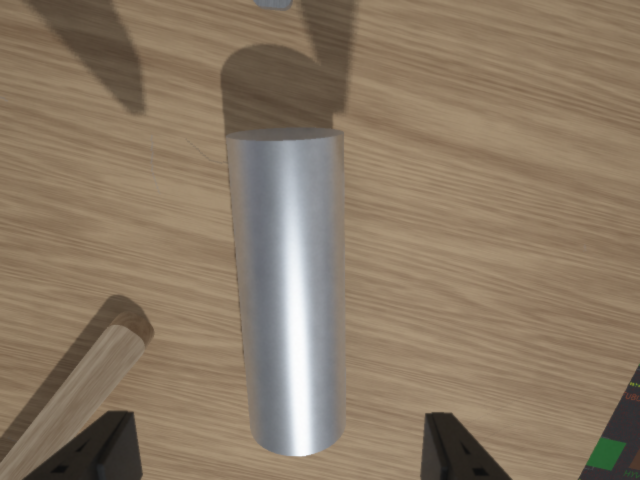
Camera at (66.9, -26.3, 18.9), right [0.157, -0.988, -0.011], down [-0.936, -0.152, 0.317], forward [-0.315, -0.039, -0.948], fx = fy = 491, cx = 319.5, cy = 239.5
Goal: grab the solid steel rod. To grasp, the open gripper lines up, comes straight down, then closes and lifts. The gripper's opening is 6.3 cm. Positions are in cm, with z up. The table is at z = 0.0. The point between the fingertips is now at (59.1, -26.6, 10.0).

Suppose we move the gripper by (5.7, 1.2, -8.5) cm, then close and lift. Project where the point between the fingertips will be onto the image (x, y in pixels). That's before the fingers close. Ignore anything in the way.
(287, 135)

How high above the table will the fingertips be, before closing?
1.5 cm

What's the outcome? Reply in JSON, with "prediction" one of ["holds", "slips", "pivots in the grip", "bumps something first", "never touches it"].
{"prediction": "pivots in the grip"}
